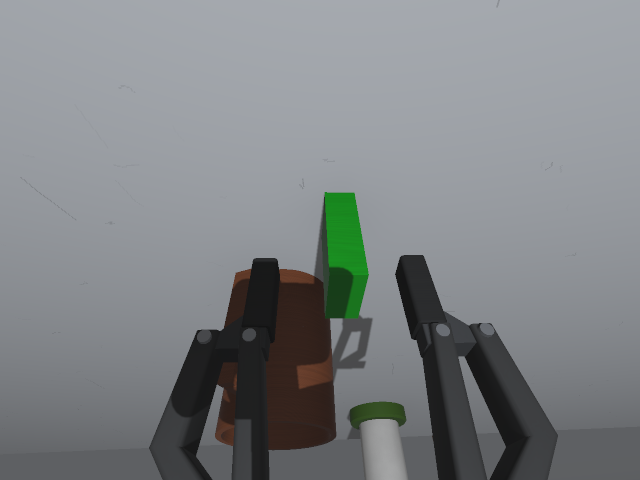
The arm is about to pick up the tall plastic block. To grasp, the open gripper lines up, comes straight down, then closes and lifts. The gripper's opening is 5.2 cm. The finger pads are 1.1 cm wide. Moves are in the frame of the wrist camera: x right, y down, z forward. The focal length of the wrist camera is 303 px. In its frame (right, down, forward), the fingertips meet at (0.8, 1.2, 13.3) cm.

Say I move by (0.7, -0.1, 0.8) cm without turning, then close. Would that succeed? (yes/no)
yes
